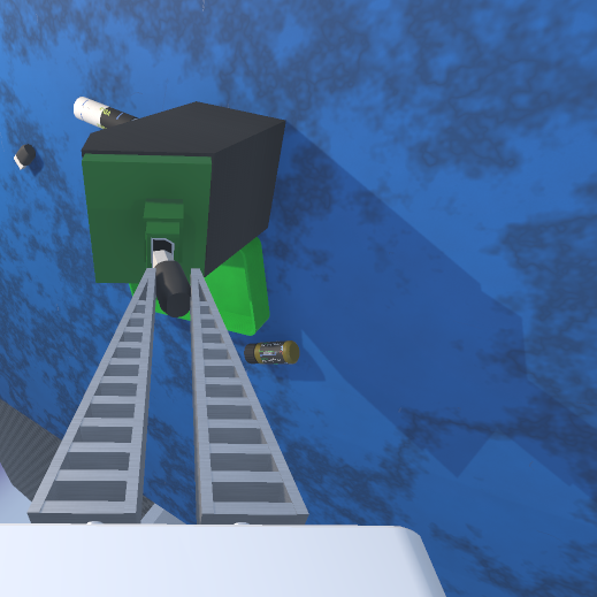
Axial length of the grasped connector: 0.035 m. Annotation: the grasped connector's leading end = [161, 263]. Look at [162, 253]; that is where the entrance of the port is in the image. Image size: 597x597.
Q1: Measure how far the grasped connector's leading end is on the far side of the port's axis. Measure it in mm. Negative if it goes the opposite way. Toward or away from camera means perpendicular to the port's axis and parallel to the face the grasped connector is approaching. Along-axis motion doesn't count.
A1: 1.6
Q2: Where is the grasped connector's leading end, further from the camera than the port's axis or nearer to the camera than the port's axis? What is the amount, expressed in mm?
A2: 1.6 mm further
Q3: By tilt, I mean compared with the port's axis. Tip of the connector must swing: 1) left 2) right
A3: 2
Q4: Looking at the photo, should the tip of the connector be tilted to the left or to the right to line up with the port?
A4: To the right.
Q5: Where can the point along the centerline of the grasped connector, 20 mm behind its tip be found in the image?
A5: [170, 285]
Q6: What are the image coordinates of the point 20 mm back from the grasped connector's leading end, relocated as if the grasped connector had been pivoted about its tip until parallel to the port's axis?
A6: [160, 286]
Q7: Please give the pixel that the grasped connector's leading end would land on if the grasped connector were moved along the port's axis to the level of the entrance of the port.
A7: [162, 255]
